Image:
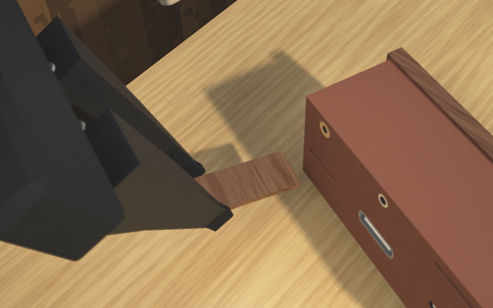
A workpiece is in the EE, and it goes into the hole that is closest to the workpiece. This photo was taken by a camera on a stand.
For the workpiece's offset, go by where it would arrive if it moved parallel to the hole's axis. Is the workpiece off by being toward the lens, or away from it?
Away from the lens, 4.2 mm.

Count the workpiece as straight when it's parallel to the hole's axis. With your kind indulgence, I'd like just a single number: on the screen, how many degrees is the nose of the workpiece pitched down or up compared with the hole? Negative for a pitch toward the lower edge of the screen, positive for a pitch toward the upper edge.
-7°

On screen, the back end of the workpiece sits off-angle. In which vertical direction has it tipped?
Up

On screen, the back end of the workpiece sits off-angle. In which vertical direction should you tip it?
Down

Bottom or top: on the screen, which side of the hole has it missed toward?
top

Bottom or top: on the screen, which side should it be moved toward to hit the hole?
bottom
